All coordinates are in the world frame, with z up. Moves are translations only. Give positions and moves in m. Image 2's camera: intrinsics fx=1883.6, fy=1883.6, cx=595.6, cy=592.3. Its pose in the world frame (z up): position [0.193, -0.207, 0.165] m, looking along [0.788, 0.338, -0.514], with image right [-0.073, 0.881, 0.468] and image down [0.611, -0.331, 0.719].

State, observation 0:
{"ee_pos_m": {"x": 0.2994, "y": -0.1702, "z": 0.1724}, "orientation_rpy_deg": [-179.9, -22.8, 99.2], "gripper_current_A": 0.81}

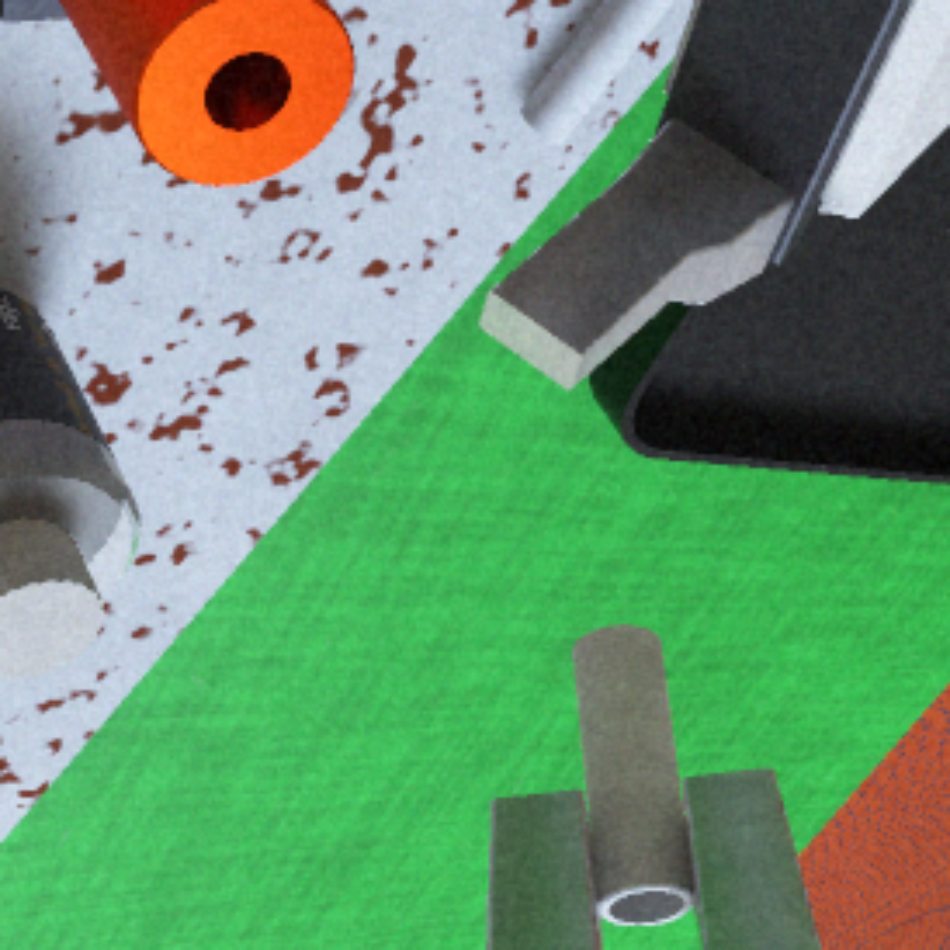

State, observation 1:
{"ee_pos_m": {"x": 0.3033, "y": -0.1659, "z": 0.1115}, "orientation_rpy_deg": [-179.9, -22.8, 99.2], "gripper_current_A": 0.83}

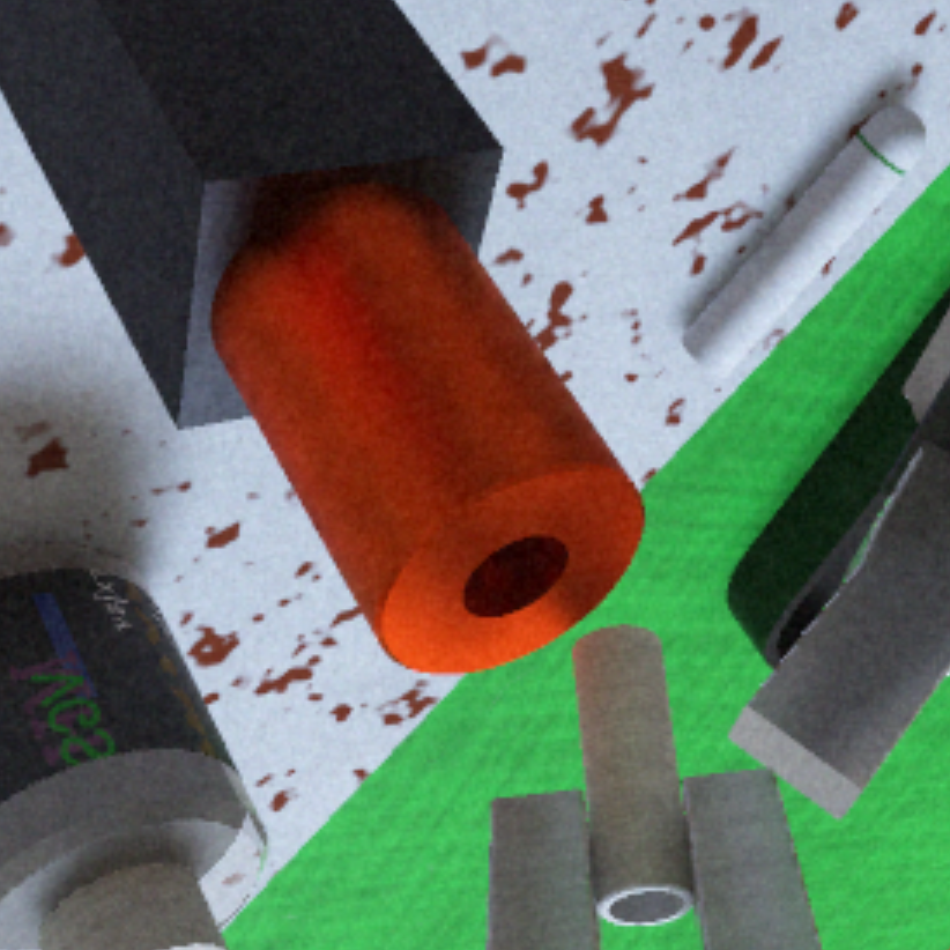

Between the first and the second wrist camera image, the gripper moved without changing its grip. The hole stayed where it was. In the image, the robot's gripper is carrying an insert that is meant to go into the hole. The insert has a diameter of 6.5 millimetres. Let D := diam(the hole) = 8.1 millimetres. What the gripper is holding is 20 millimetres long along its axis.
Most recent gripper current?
0.83 A

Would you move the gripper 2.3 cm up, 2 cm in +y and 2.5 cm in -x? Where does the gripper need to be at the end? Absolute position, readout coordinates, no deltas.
{"x": 0.2783, "y": -0.1459, "z": 0.1345}
